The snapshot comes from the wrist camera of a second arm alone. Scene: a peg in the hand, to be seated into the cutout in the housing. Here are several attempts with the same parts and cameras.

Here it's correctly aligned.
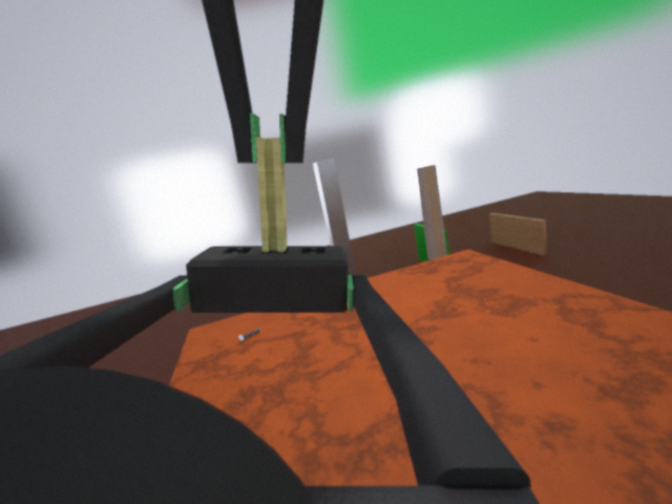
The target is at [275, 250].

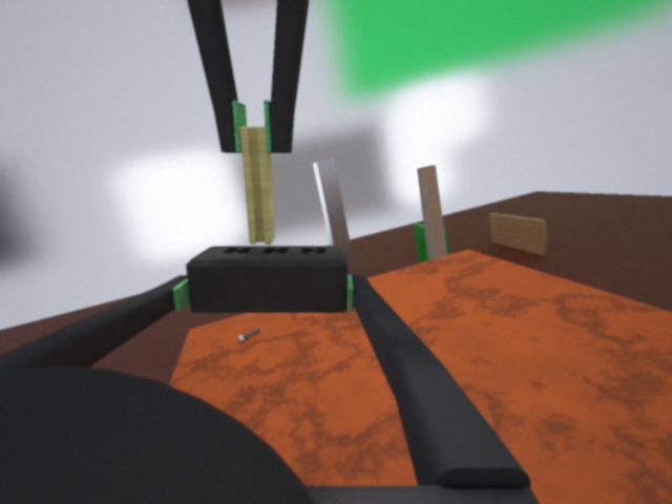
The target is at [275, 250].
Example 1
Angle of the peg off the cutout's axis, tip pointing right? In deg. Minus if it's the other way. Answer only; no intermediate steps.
0

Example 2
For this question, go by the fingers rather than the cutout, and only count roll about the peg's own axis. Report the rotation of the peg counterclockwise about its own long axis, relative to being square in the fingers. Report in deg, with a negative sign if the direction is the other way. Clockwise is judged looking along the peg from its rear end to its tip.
+5
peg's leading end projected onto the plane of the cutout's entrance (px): [263, 250]
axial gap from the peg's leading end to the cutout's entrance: 5.0 mm

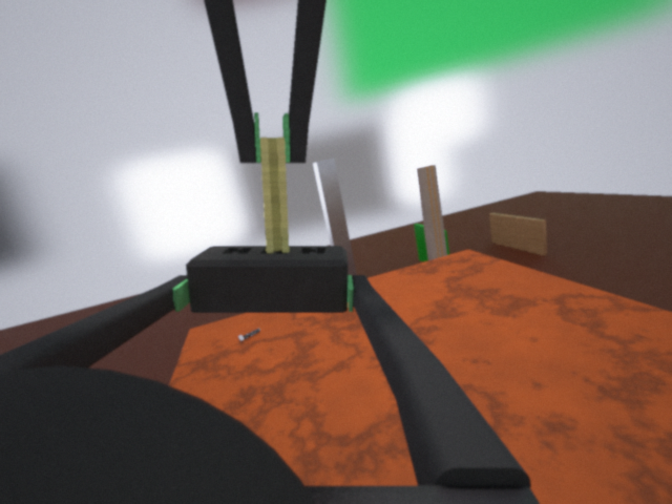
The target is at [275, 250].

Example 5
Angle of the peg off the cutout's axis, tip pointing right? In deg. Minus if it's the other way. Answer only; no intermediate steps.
0

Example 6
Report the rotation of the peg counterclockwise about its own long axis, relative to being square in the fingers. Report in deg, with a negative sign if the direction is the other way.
0
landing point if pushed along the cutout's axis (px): [277, 251]
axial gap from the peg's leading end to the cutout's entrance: 0.2 mm

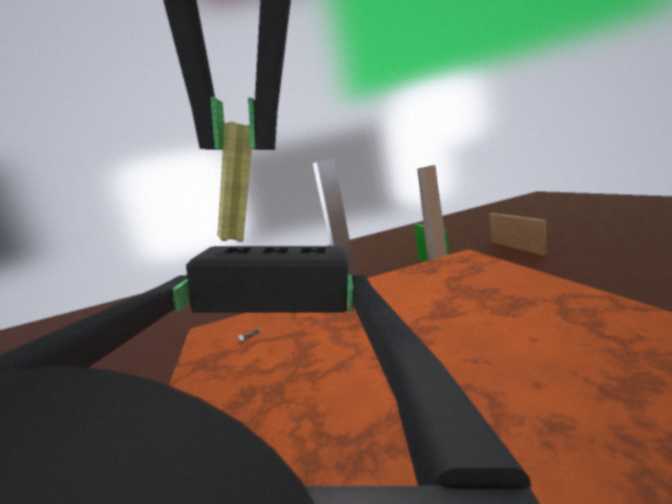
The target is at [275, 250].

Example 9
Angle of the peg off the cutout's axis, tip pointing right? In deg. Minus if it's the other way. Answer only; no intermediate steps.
-9

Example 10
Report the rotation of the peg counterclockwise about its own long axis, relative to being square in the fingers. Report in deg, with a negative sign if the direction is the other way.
+29
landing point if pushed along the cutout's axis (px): [230, 252]
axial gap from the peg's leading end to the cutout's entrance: 6.8 mm

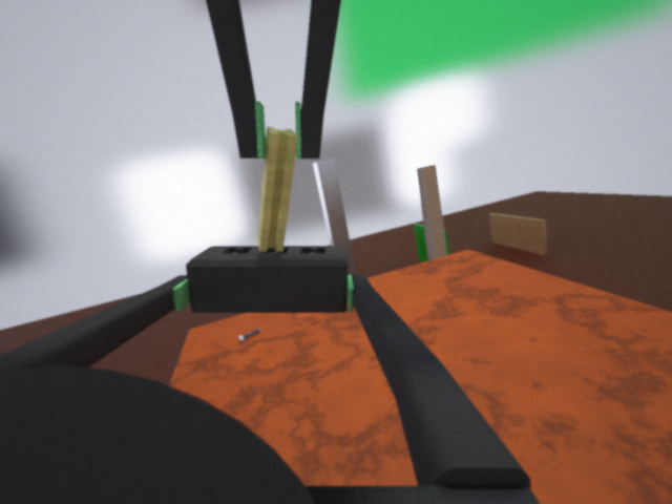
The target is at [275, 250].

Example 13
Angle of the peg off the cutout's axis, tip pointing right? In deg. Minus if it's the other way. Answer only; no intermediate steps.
-8

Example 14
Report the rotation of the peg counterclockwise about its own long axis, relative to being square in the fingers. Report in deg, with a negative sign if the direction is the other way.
+14
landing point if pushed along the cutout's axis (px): [270, 255]
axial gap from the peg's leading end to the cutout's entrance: 4.2 mm

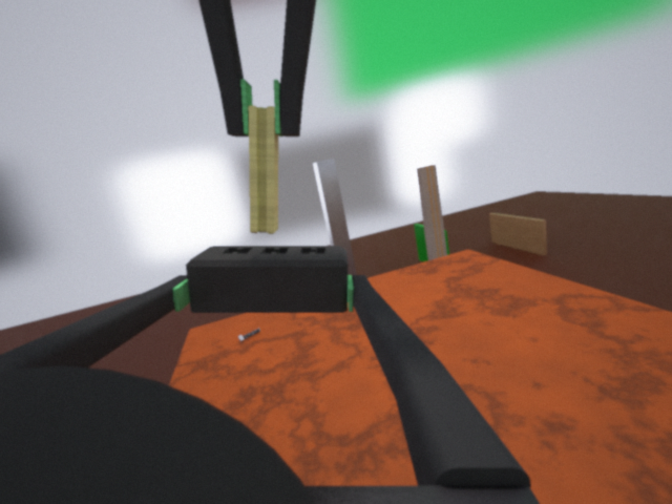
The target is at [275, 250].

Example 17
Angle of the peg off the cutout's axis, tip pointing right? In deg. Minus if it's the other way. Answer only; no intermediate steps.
-3

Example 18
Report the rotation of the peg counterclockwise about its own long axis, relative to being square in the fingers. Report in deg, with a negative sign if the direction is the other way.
0
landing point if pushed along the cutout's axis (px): [265, 256]
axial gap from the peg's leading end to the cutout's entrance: 12.0 mm

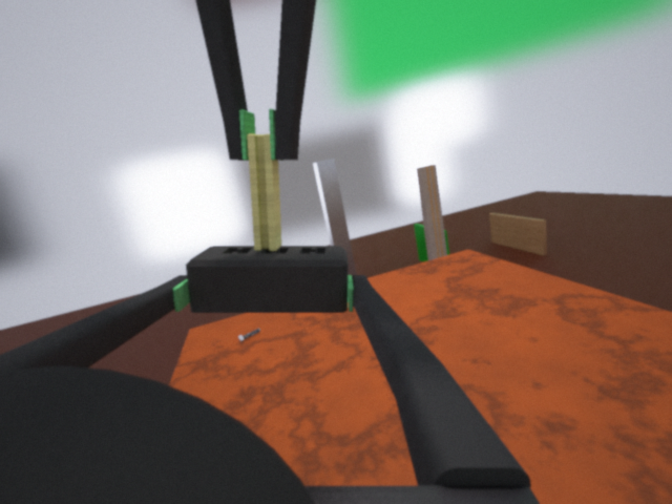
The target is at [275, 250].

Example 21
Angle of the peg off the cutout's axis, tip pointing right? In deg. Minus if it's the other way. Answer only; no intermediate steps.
0

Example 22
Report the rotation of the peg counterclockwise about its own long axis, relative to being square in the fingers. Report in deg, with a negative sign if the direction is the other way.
+8
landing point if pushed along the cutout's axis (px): [268, 251]
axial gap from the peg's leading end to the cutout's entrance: 1.5 mm

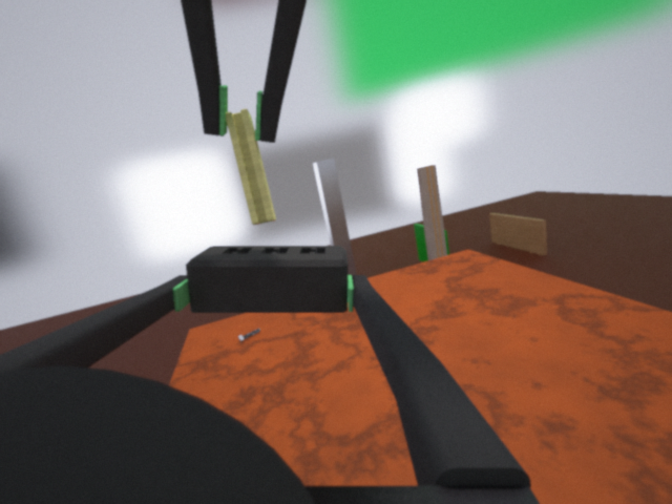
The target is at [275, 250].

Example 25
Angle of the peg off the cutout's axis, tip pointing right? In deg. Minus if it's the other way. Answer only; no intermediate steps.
+11

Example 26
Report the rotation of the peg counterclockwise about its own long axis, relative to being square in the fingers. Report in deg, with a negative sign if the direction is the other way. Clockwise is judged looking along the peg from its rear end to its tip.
-7
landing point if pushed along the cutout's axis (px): [266, 249]
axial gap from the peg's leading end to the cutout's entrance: 14.0 mm
